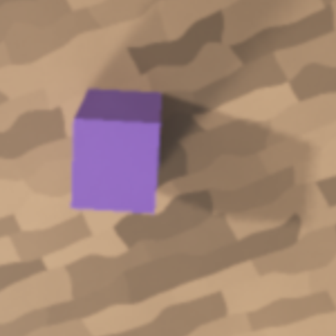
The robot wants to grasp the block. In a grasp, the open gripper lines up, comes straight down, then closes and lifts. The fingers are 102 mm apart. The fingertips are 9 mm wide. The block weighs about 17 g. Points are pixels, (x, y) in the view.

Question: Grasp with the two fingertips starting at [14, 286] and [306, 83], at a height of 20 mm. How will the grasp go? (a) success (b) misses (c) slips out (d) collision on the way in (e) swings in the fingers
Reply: c
